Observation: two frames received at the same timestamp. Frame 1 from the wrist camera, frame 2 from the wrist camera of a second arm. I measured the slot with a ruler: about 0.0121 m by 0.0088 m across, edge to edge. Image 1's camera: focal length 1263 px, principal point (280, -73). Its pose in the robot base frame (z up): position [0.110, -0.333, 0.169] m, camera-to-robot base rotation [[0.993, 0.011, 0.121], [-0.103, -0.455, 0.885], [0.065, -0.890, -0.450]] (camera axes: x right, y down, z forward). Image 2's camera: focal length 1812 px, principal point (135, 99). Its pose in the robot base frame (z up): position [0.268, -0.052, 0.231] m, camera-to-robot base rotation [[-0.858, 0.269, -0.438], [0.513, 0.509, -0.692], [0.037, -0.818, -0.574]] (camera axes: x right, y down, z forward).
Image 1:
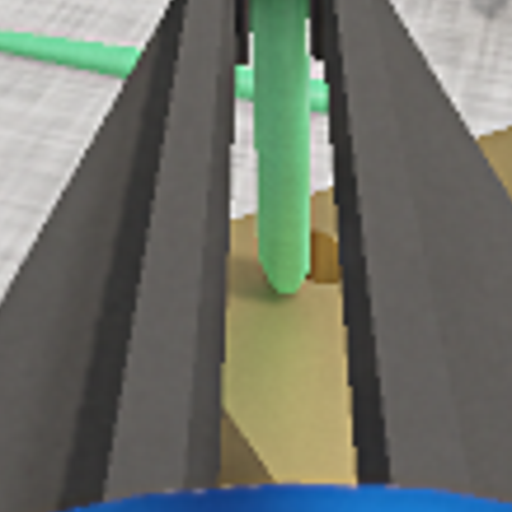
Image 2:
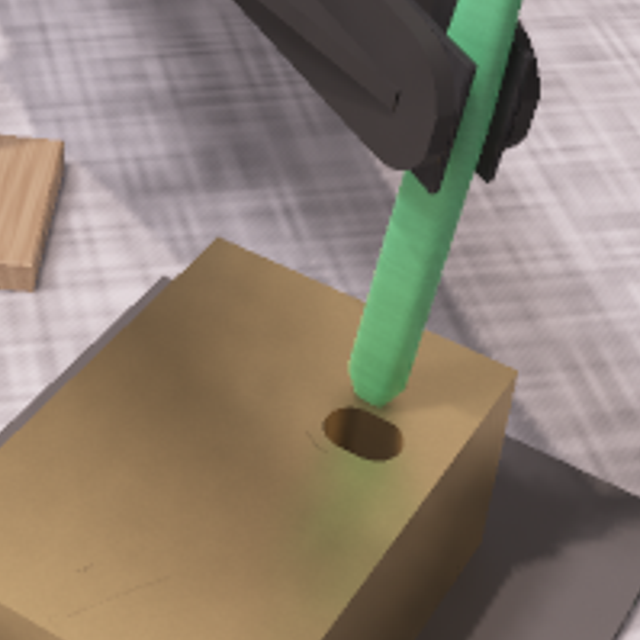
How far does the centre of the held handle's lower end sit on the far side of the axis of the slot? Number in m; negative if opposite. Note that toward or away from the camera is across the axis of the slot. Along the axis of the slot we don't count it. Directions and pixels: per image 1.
-0.007
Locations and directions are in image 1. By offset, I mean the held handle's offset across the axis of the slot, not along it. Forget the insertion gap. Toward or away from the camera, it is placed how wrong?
Too much toward the camera
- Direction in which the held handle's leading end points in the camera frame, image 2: [-0.14, 0.80, 0.59]
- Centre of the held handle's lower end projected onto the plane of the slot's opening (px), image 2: (371, 396)
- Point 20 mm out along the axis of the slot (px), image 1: (328, 147)
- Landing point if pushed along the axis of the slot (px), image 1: (283, 284)
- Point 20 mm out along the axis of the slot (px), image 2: (379, 331)
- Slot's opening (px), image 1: (317, 256)
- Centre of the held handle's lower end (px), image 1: (284, 282)
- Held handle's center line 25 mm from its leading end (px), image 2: (409, 269)
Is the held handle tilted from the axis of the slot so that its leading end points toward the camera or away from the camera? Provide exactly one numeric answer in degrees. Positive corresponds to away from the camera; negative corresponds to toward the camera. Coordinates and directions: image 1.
-3
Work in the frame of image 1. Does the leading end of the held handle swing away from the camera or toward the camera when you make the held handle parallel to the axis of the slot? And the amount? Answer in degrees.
3° away
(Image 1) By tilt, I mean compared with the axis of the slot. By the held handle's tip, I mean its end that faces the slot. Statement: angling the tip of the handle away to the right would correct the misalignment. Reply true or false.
false
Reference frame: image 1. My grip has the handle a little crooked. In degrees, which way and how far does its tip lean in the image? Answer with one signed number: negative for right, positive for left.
-5°
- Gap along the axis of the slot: 0.000 m
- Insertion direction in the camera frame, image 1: [-0.07, 0.89, 0.45]
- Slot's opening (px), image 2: (363, 433)
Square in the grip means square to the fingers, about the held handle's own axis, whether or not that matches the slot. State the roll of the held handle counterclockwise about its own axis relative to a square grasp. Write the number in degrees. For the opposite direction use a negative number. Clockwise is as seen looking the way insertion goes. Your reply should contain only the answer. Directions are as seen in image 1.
+30
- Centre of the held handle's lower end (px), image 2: (371, 394)
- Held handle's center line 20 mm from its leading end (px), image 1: (282, 164)
